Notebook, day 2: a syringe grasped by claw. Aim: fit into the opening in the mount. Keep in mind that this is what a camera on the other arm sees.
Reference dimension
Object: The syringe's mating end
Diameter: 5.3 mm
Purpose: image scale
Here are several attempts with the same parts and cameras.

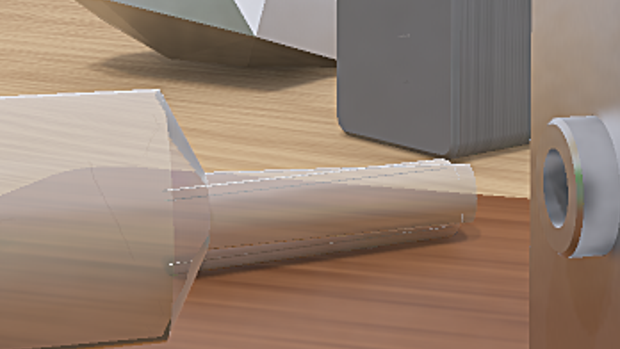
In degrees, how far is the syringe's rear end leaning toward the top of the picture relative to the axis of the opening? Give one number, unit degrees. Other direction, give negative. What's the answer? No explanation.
0
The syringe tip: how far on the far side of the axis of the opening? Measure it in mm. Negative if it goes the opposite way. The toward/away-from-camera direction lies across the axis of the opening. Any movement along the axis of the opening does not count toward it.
0
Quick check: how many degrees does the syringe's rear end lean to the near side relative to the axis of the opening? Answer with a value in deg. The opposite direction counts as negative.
0
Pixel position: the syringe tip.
(469, 192)
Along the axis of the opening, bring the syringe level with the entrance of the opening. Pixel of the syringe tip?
(555, 186)

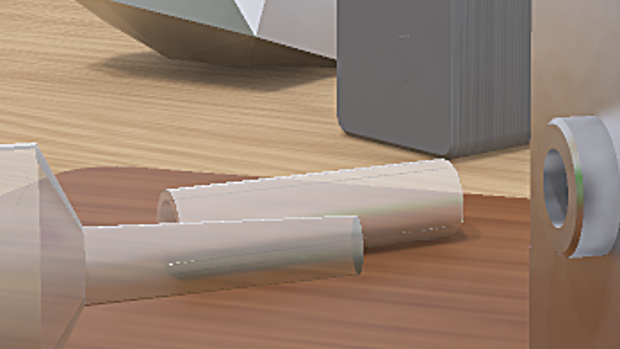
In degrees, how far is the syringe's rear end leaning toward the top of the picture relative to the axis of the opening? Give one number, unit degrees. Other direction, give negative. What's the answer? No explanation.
0
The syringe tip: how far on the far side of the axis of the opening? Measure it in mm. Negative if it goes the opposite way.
1
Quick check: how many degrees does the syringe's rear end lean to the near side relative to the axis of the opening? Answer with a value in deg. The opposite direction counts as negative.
0
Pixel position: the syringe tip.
(357, 245)
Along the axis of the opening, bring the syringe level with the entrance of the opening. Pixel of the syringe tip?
(552, 230)

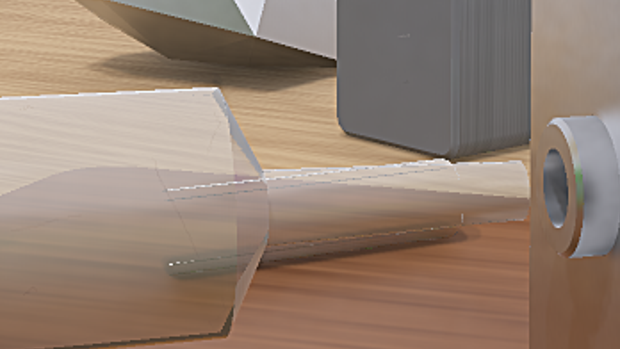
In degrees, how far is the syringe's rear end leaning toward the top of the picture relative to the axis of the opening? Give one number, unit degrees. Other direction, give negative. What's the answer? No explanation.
0
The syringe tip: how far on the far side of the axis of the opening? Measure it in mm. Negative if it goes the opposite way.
0
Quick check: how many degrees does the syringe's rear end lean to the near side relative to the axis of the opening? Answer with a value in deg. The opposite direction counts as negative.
0
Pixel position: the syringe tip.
(521, 190)
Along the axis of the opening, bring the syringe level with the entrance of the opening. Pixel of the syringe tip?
(555, 187)

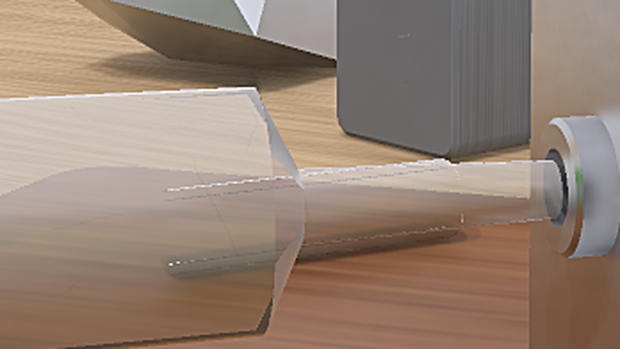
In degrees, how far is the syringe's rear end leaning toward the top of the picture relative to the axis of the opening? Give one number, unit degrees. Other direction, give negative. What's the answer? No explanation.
0
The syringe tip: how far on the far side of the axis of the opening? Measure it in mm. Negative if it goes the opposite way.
0
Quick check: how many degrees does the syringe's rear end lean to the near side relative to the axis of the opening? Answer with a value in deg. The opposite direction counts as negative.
0
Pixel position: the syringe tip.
(553, 189)
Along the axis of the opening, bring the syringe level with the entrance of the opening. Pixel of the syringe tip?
(555, 188)

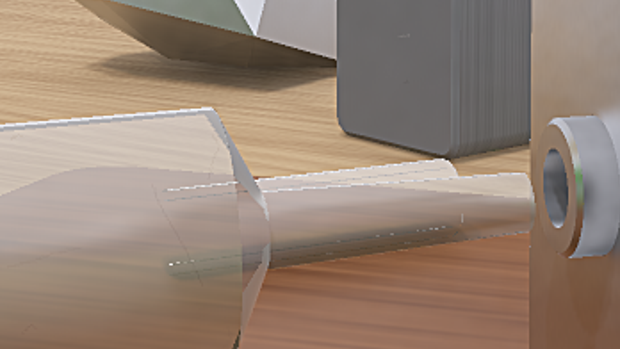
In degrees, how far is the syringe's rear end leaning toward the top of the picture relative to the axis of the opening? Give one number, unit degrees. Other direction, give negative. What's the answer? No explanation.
-2
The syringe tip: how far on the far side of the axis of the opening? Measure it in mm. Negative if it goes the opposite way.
-3
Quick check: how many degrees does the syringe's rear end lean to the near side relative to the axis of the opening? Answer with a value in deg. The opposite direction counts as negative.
2
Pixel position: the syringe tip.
(524, 202)
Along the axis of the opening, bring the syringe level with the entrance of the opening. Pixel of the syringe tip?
(568, 198)

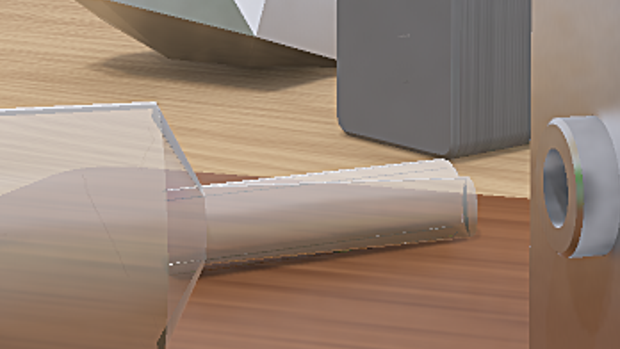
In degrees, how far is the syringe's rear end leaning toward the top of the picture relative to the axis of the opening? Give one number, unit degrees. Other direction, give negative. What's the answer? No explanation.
0
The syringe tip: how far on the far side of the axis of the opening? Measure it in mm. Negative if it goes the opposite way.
-1
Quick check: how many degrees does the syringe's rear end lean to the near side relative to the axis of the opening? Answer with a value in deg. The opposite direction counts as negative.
-1
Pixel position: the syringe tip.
(470, 207)
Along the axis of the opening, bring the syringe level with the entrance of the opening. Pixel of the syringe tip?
(562, 200)

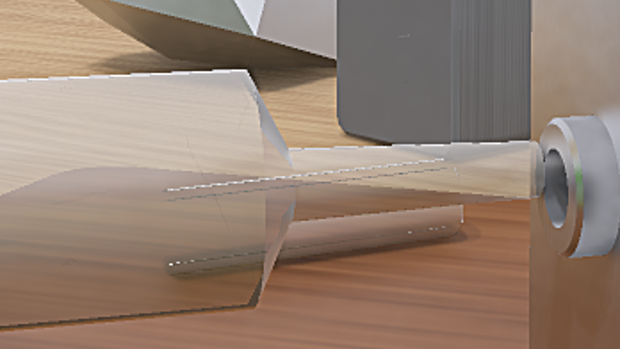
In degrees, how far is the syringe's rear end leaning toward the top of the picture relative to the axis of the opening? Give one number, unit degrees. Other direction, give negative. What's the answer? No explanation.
0
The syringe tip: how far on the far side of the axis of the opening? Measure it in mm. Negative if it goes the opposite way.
4
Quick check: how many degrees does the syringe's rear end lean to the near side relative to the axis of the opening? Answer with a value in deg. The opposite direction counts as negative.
0
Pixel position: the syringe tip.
(535, 169)
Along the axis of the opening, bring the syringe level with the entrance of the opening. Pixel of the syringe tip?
(537, 169)

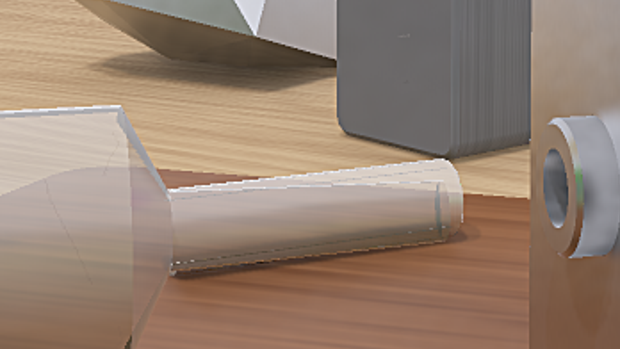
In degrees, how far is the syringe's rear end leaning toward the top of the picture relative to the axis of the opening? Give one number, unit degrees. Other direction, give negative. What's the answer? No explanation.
0
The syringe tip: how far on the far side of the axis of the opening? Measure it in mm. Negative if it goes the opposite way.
-3
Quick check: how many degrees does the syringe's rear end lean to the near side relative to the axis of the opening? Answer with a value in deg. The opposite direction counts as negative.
0
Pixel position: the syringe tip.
(442, 210)
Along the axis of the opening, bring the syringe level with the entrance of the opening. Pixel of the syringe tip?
(568, 201)
